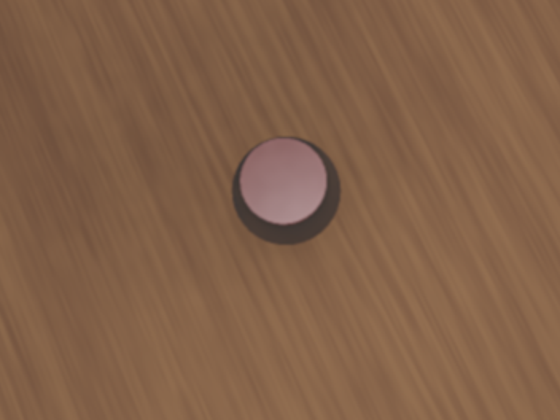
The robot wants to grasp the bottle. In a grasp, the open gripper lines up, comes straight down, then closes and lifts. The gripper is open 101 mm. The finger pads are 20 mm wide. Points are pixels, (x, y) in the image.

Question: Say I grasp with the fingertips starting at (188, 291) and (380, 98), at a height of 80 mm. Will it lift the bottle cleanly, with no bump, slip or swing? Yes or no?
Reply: Yes
